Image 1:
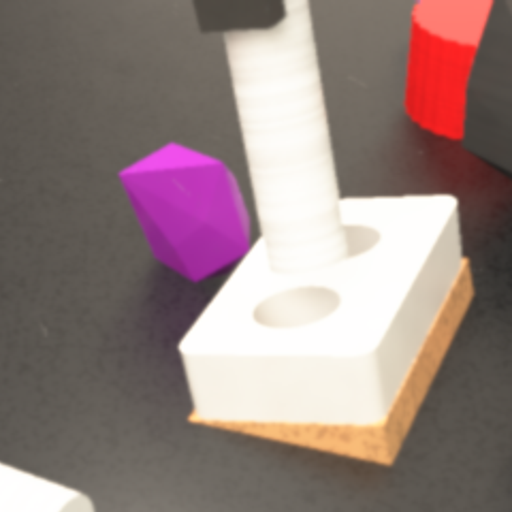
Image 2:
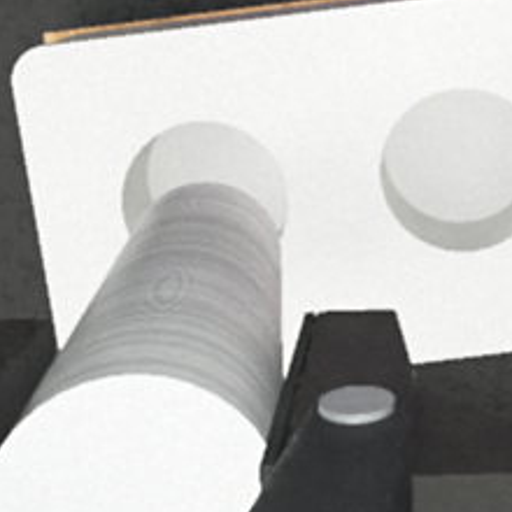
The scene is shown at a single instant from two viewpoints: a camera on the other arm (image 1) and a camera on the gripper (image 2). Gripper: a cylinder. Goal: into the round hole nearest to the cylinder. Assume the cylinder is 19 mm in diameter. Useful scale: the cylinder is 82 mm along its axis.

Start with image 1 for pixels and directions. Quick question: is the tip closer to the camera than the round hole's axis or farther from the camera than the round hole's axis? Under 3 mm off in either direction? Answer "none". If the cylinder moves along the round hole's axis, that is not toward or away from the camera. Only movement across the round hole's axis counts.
none
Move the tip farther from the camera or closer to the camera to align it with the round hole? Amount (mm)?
Farther, 1 mm
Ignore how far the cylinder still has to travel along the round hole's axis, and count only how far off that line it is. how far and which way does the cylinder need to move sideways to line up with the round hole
5 mm left
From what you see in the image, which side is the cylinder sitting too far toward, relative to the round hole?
The right
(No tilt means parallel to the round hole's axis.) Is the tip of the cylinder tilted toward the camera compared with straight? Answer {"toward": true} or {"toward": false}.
{"toward": true}
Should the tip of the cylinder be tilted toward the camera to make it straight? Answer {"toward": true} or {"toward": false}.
{"toward": false}
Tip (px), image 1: [308, 261]
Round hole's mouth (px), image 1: [296, 306]
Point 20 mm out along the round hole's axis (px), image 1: [282, 229]
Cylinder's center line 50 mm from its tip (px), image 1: [268, 37]
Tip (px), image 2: [205, 256]
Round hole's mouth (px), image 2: [205, 203]
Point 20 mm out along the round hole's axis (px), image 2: [176, 242]
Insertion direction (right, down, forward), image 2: [-0.01, -0.15, 0.99]
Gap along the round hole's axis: 11 mm
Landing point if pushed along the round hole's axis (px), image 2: [219, 234]
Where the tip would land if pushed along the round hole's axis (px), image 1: [315, 304]
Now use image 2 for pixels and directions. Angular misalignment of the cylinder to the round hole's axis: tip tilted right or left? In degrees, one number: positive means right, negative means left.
-7
